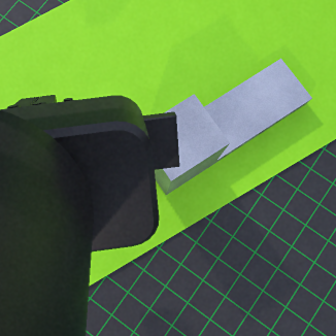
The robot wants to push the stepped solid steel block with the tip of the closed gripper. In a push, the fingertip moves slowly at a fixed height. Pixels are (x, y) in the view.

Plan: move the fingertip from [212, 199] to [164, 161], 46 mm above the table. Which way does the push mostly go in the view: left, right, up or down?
left

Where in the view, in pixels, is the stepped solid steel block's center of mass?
[200, 136]

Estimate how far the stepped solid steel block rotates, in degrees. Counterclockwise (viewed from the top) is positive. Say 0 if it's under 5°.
-21
